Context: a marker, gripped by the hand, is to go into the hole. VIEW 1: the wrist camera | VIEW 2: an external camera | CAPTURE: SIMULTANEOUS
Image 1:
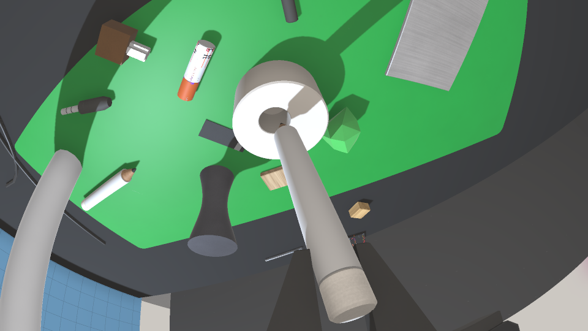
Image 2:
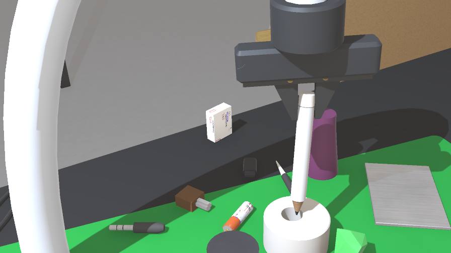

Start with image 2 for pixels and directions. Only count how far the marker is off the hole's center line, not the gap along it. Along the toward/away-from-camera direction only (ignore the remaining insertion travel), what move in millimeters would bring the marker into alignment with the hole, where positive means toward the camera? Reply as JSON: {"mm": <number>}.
{"mm": -2}

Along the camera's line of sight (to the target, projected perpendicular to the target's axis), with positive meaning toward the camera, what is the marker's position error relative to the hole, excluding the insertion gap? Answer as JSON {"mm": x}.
{"mm": 2}

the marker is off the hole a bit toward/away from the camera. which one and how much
toward, 2 mm

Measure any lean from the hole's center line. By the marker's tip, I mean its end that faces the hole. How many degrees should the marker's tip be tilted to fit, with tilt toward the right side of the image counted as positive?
1.8°

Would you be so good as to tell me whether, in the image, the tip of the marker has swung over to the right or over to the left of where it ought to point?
It has swung 1.8° over to the left.

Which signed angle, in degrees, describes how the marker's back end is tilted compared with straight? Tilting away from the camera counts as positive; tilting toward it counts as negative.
+11.9°

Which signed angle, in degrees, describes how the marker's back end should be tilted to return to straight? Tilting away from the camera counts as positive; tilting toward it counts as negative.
-11.9°

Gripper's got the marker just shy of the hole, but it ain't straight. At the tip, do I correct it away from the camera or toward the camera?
Away

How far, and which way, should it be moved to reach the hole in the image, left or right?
5 mm left

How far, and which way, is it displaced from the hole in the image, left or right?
5 mm right

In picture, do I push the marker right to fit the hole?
No
